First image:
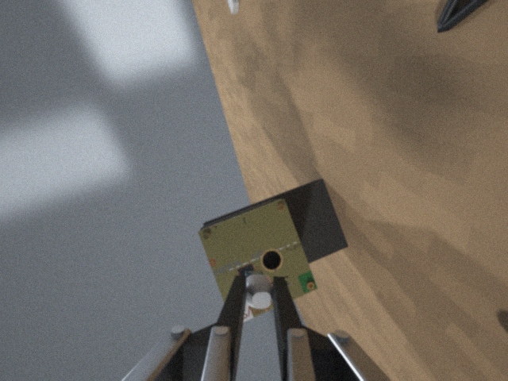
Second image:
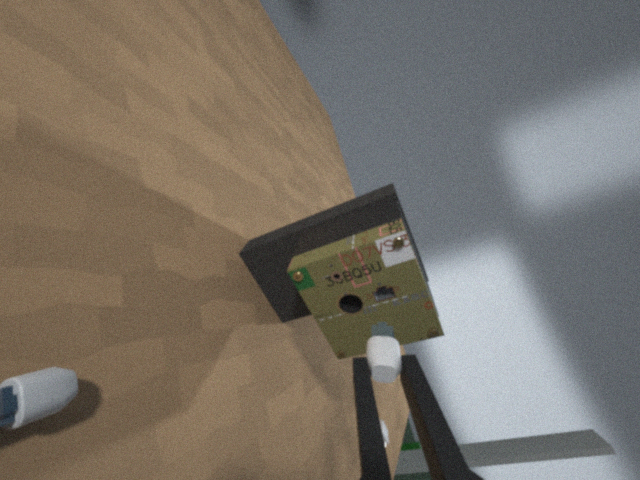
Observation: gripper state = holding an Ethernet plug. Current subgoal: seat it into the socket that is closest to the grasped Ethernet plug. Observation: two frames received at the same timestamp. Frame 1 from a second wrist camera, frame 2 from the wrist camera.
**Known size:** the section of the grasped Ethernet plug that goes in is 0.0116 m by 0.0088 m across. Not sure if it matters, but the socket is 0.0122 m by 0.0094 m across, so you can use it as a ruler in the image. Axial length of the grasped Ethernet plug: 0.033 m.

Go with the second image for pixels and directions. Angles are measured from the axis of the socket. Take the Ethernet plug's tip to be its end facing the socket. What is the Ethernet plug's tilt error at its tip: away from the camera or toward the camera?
The tip is off by 8° away from the camera.

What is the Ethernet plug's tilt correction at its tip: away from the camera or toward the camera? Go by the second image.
The tip needs 8° toward the camera.

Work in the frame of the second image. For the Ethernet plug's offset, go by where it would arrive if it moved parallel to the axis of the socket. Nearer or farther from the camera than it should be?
farther

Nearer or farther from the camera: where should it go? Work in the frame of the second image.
nearer

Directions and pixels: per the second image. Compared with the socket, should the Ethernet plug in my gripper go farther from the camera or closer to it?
It should go closer to the camera.

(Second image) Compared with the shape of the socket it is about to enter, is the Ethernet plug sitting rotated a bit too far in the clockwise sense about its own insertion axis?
Yes

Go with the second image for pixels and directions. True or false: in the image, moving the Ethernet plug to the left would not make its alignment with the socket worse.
False
